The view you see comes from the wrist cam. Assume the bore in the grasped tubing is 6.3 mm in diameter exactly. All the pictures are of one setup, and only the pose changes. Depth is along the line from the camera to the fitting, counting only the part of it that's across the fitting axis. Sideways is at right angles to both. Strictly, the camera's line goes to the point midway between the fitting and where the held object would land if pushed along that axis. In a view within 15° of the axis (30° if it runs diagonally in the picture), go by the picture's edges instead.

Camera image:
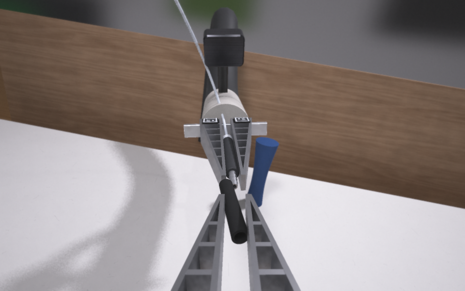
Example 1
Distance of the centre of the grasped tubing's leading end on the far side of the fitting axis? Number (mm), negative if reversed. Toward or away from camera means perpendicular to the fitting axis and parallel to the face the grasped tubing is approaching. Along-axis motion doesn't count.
-3.0
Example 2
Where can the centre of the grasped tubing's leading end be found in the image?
x=225, y=184
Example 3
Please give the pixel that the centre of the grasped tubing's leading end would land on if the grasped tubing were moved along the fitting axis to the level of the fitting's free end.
x=225, y=183
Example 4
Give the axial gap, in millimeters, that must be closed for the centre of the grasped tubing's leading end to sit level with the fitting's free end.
0.8 mm

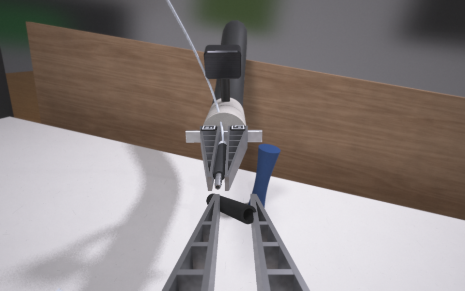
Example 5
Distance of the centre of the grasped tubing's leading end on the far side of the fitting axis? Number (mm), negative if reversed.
-4.7
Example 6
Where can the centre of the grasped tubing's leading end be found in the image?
x=212, y=200
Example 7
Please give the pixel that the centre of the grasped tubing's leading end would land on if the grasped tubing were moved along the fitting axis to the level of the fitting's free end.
x=215, y=181
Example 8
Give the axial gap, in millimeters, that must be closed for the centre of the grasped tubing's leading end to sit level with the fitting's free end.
26.3 mm

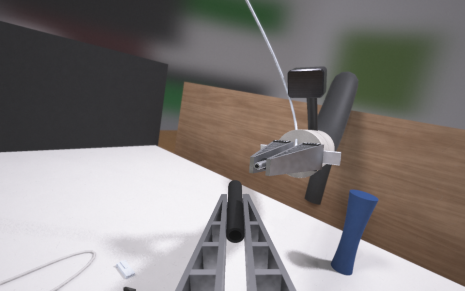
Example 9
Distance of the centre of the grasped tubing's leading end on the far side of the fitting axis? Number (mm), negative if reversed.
9.1
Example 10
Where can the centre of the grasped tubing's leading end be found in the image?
x=235, y=185
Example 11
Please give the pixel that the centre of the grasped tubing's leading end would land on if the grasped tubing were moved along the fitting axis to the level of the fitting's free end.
x=250, y=179
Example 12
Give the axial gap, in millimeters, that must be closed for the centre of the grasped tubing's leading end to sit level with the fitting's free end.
25.2 mm

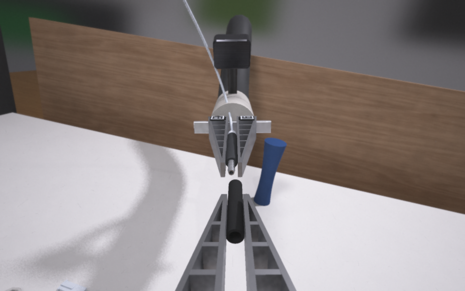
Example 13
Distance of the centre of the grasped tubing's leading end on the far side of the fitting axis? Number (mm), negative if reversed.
-2.2
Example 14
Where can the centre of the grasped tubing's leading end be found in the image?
x=235, y=185
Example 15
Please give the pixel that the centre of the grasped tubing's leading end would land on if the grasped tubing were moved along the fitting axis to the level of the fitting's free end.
x=235, y=170
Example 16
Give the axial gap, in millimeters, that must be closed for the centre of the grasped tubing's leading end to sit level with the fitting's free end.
23.1 mm

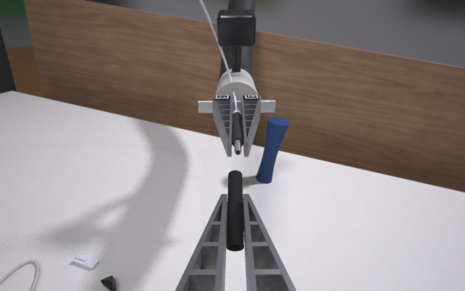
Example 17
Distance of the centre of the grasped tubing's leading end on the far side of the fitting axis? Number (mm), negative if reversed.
-0.9
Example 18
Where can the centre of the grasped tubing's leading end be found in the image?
x=235, y=174
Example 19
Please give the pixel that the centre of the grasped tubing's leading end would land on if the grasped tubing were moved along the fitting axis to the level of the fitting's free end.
x=235, y=151
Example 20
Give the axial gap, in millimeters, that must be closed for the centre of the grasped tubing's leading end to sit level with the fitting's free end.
33.9 mm

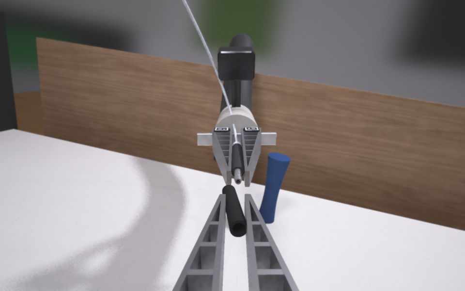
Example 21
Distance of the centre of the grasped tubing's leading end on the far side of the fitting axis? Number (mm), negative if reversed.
1.6
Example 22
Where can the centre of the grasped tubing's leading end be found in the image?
x=228, y=190
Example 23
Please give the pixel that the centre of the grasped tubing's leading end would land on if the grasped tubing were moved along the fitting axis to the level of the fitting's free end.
x=229, y=183
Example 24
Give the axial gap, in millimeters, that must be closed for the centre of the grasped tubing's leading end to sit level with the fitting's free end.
12.1 mm

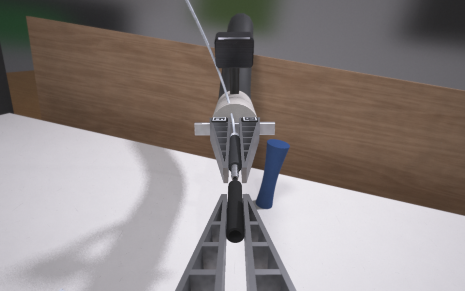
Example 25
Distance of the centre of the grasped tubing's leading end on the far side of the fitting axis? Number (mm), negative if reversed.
0.0
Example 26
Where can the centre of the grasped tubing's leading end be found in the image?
x=235, y=185
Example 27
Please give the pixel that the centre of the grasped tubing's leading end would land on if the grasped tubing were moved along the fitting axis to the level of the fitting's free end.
x=235, y=178
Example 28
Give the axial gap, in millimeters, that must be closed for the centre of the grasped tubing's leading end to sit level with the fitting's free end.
10.4 mm

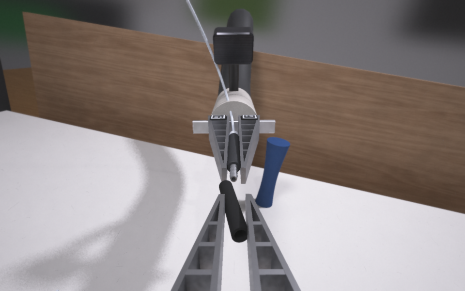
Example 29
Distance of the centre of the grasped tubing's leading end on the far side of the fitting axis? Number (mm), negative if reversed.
2.8
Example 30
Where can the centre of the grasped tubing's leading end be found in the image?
x=225, y=186
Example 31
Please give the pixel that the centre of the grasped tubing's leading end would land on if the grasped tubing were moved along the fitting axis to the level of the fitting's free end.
x=225, y=182
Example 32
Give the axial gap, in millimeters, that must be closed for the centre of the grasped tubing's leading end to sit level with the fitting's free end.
4.9 mm
